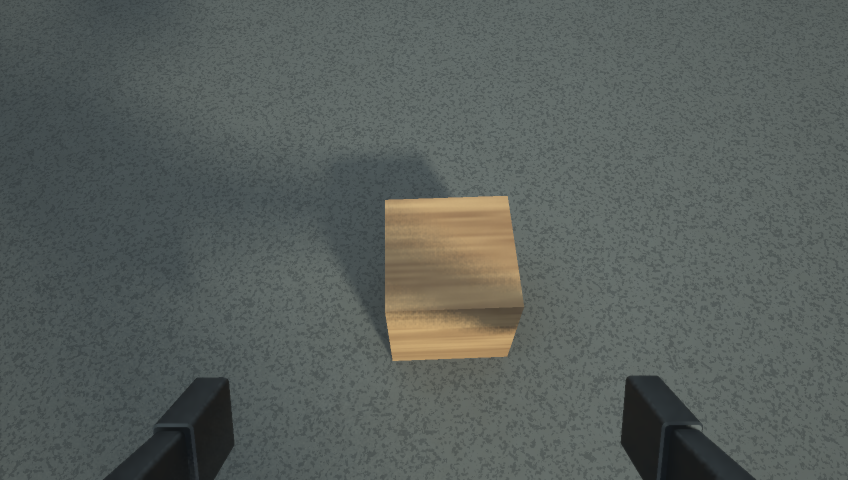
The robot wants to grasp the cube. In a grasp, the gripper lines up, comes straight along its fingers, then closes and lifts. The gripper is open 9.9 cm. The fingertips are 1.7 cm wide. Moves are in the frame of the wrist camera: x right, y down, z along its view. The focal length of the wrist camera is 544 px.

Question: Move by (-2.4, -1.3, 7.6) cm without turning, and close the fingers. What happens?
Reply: A finger hits the cube on the way in.
